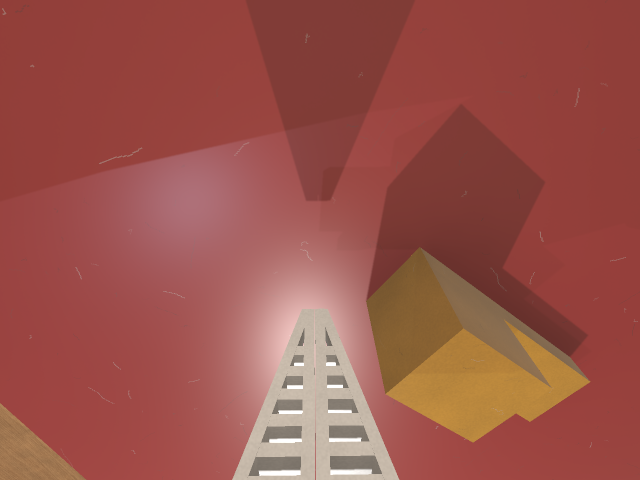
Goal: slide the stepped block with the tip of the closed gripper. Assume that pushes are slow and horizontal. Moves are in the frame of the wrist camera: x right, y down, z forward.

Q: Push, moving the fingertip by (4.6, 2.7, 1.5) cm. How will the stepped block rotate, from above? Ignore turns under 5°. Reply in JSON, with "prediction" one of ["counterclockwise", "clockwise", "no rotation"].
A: {"prediction": "counterclockwise"}

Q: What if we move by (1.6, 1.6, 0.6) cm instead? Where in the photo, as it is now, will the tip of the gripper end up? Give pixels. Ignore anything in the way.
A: (357, 352)

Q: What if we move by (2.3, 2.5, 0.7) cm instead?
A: (375, 375)
